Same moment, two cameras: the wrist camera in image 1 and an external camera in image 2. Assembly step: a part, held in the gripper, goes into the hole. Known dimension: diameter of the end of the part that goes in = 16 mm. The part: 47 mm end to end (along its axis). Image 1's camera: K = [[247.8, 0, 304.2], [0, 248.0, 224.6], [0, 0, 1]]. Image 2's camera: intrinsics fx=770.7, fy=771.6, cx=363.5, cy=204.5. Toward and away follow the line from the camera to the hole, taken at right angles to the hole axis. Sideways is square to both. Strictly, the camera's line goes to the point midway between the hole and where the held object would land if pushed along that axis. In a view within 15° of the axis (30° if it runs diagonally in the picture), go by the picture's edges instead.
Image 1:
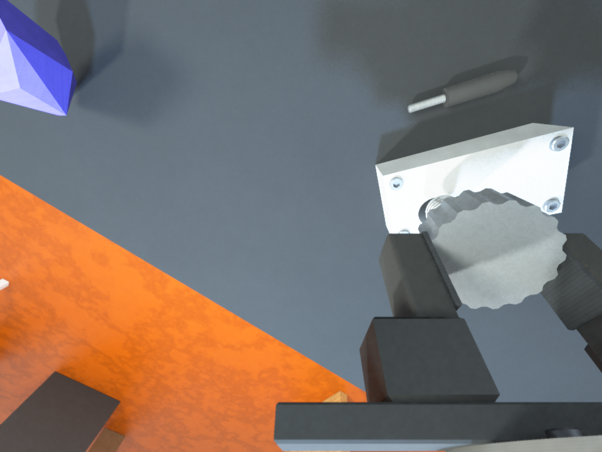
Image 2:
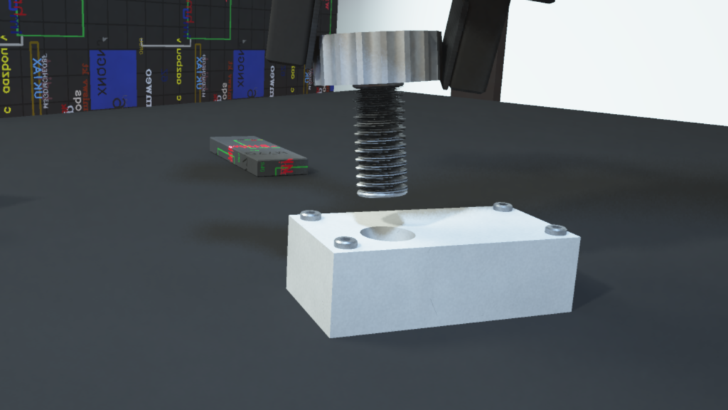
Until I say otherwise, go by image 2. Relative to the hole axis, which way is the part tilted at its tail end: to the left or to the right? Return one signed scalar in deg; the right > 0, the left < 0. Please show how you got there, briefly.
Tip at x=382, y=193
30 mm back along its center line: x=378, y=94
If it were straight, that would be at x=388, y=94
The difference has a component of 10.1 px to the left
At about 3.37 px/mm, that's 10.1 / 3.37 = 3.0 mm
Its tail end leans asin(3.0 / 30) = 6° that way, so its tip points to the right
So: -6

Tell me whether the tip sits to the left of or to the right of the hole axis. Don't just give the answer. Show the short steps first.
Tip at x=382, y=193, hole at x=387, y=233
Gap along the axis ≈ 10.9 mm
Pushed straight in, it lands at x=380, y=228
Its miss has a component of 7.8 px to the left
Scale that way ≈ 3.29 px/mm
Offset = 7.8 / 3.29 = 2.4 mm
So: Left

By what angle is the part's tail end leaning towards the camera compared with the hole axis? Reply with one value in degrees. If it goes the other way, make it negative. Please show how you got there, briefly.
If it were straight, the part would be seen about 78° from end-on
It's seen about 81° from end-on
Its tail end leans 81 - 78 = 3° further from the camera, so its tip points nearer to the camera
So: -3

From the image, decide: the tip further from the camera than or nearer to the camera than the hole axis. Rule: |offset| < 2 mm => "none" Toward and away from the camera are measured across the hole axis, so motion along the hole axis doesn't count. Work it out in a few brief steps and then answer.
Image 2: tip at x=382, y=193, hole at x=387, y=233
Image 1: tip at x=442, y=210, hole at x=434, y=212
Let g be the gap along the axis, d the offset away from image 2's camera, and s the offset to the right in image 2
s ≈ -2.4 mm
In image 2 it looks 11.9 mm out along the axis: 0.96 g + 0.26 d = 11.9
In image 1 it looks 3.2 mm across the axis (right is positive): 0.82 d + 0.57 s = 3.2
Solving: g = 10.9 mm, d = 5.6 mm
So: Further
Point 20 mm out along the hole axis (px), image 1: x=450, y=229
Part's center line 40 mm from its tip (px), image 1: x=480, y=248
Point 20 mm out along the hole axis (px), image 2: x=392, y=168
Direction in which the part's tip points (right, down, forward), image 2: [0.04, 0.98, 0.17]
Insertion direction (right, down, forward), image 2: [-0.06, 0.97, 0.23]
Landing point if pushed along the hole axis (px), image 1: x=434, y=201

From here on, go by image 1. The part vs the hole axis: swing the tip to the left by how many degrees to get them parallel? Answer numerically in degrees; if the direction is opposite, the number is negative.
1

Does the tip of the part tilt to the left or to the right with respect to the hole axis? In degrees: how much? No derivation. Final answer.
Right, 1 degree

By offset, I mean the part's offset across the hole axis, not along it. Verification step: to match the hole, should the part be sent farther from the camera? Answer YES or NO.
YES

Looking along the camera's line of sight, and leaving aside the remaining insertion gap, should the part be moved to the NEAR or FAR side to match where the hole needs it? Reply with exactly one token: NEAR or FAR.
FAR
